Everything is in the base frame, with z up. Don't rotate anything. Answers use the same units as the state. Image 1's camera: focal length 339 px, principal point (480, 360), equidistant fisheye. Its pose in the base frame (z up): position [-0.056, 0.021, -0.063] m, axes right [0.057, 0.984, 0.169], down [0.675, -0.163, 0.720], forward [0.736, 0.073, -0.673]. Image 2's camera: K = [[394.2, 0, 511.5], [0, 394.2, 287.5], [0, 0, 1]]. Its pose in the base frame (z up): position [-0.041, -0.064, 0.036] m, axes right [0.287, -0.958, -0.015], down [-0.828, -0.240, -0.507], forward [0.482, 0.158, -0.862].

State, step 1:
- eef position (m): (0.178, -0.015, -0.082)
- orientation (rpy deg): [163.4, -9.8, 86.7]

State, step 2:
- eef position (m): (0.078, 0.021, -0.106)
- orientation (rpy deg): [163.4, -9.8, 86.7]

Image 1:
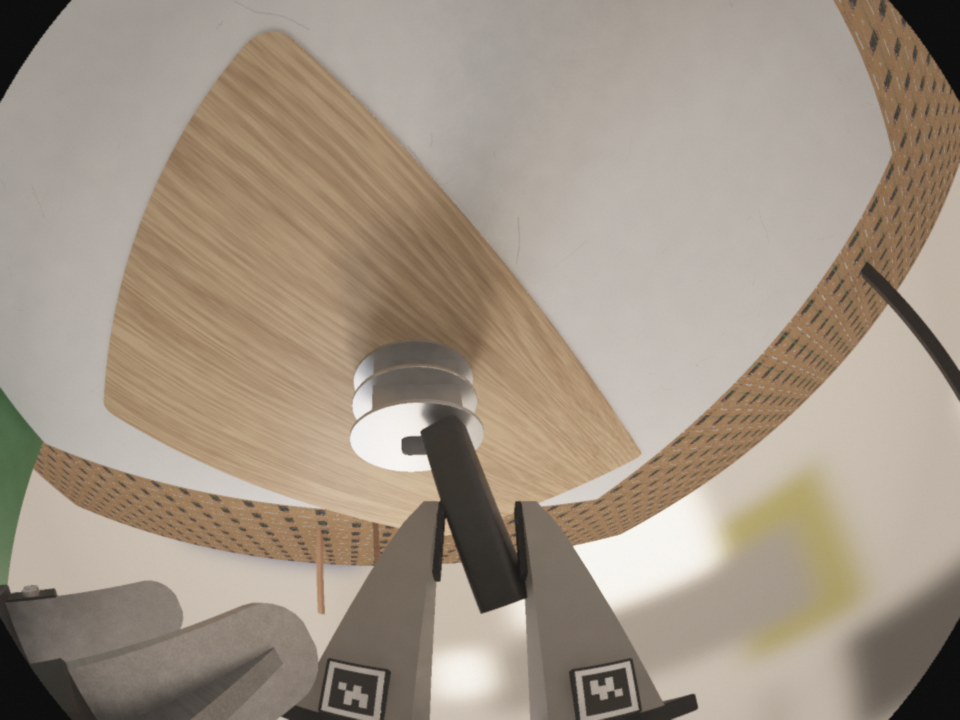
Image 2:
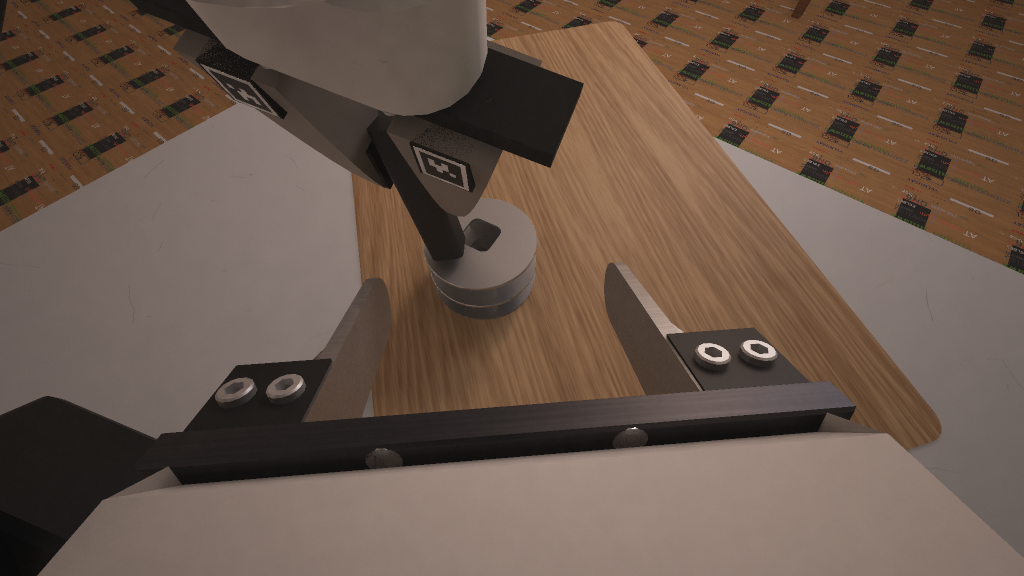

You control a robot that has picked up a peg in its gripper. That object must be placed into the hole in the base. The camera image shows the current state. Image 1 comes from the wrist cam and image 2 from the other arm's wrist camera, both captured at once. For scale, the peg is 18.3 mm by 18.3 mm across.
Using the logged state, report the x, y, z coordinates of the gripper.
(0.078, 0.021, -0.106)
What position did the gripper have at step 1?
(0.178, -0.015, -0.082)
